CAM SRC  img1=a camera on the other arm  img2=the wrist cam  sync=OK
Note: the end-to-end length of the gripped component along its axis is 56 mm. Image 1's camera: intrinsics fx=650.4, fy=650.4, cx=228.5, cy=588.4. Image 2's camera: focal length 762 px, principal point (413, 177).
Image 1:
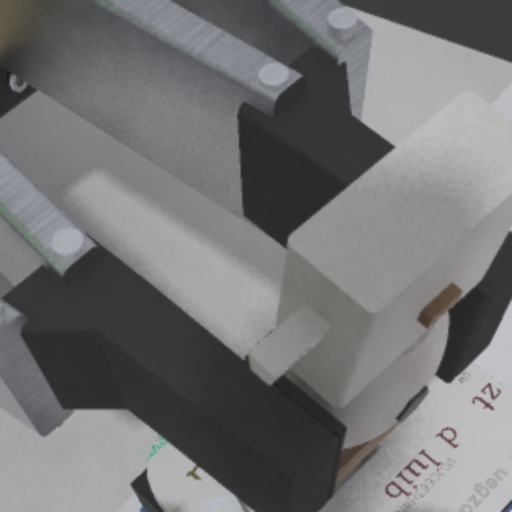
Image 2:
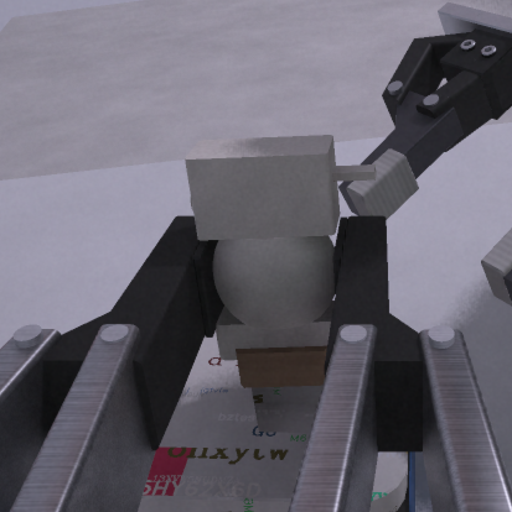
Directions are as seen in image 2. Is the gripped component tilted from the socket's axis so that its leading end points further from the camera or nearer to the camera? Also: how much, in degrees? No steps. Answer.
Nearer, 4.6°
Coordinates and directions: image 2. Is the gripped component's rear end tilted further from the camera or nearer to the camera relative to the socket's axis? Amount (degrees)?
Further, 4.6°
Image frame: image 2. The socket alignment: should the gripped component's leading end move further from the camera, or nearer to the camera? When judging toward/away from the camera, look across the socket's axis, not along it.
Nearer
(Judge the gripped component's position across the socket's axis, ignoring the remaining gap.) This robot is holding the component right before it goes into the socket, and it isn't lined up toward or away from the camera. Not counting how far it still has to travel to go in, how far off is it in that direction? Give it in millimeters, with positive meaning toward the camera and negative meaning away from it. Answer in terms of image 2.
-3.5 mm
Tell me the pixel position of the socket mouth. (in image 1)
(297, 474)
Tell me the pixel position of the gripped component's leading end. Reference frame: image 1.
(329, 444)
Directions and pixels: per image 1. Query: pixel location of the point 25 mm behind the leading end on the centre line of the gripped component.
(358, 367)
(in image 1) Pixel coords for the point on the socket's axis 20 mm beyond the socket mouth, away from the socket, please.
(300, 426)
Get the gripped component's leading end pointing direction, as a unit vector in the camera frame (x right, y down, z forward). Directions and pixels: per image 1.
[-0.03, 0.25, 0.97]
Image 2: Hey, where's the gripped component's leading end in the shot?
(289, 370)
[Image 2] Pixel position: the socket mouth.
(312, 407)
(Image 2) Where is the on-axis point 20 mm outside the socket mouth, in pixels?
(309, 339)
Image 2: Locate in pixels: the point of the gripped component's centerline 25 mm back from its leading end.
(277, 276)
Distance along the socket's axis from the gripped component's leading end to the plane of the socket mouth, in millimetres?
8.8 mm
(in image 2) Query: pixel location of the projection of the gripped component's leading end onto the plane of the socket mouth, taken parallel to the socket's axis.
(290, 399)
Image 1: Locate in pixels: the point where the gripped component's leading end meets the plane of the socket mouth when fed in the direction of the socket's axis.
(326, 464)
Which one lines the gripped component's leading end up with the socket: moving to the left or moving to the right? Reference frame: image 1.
Left
